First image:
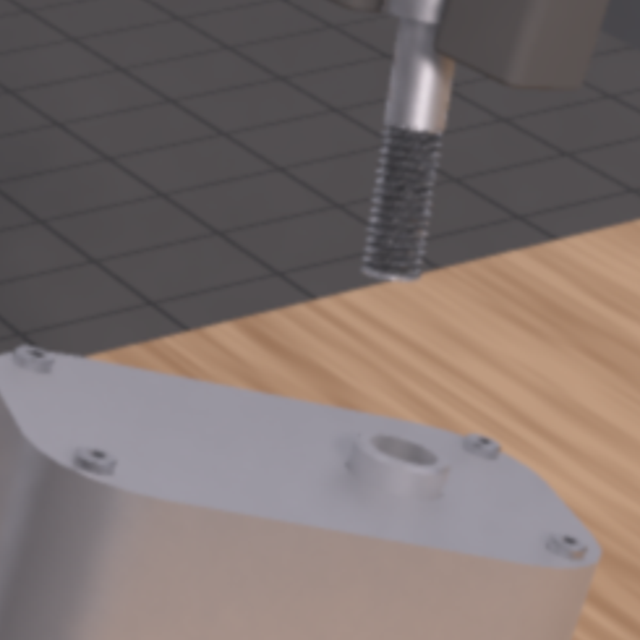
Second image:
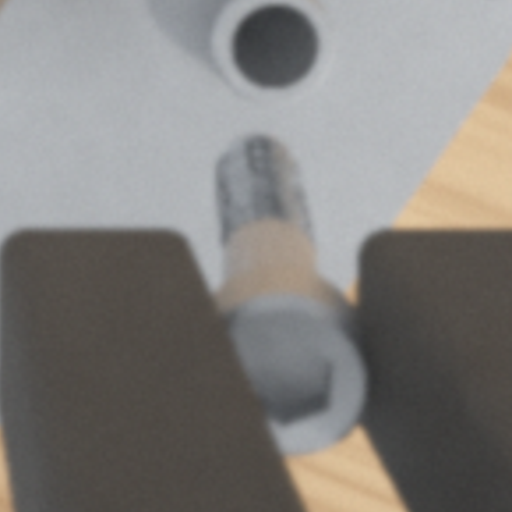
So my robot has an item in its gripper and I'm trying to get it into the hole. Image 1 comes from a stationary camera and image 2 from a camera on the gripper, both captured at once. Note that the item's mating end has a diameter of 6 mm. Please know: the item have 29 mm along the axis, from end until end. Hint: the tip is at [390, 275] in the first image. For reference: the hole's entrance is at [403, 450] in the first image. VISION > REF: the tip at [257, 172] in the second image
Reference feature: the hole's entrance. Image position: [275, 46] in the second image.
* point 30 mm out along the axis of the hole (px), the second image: [393, 197]

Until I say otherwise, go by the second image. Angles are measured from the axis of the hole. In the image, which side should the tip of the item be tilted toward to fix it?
Left

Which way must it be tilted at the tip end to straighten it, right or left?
left
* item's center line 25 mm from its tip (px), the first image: [430, 19]
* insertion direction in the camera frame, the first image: [-0.32, 0.90, 0.31]
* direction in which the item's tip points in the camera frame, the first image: [-0.17, 0.96, 0.23]
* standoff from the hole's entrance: 16.5 mm
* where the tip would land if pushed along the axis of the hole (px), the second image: [208, 92]

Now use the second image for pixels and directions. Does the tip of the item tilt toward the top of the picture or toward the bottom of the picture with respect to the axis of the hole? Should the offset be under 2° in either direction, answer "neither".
neither

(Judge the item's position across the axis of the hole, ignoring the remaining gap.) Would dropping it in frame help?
No

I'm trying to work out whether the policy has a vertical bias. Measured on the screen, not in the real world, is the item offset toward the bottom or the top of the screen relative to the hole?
Bottom
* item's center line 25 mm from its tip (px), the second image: [281, 343]
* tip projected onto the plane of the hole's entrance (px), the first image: [341, 430]
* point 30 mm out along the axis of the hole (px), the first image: [495, 165]
